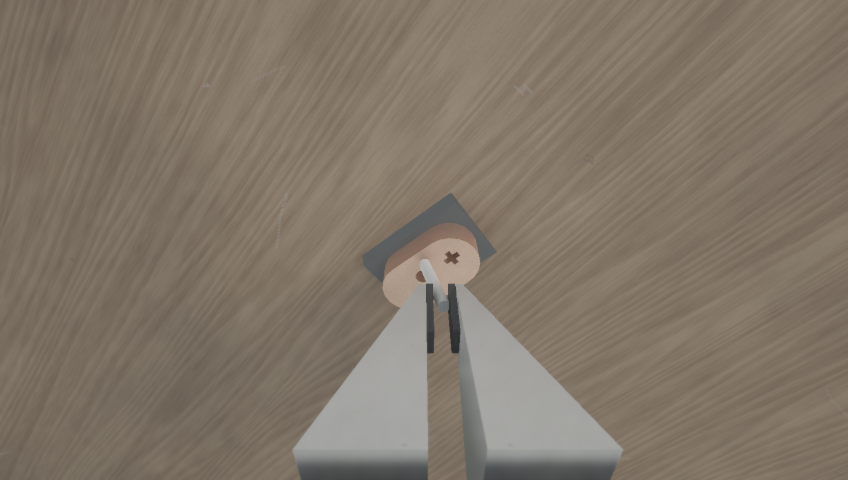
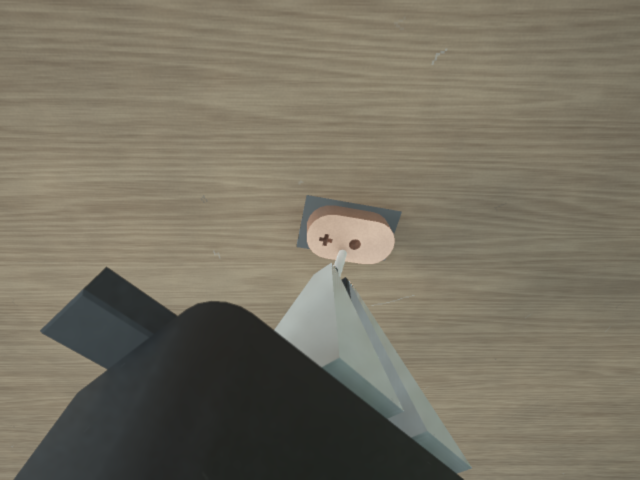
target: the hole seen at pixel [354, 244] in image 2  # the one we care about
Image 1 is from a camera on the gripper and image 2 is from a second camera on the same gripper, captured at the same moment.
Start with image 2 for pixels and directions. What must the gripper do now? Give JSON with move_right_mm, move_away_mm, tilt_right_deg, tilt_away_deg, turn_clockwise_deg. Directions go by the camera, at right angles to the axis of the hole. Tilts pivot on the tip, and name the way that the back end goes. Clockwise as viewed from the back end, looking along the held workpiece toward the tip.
{"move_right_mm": 6.8, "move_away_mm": -2.7, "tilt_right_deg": 13, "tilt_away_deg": 6, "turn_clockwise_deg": 0}
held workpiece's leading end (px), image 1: (424, 263)
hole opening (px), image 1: (422, 276)
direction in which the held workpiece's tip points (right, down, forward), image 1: [-0.20, -0.38, 0.90]
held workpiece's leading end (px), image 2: (342, 253)
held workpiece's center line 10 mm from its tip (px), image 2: (339, 263)
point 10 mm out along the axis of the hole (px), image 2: (357, 255)
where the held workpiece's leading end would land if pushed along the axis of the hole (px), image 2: (342, 252)
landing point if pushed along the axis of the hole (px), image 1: (424, 261)
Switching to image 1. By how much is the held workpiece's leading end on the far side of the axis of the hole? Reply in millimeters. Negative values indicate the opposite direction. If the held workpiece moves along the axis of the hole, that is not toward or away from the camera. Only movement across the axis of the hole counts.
-7.3
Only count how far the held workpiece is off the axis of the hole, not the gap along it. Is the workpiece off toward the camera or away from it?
toward
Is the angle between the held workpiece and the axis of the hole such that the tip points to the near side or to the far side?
far side
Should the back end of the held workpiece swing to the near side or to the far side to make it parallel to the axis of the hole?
far side
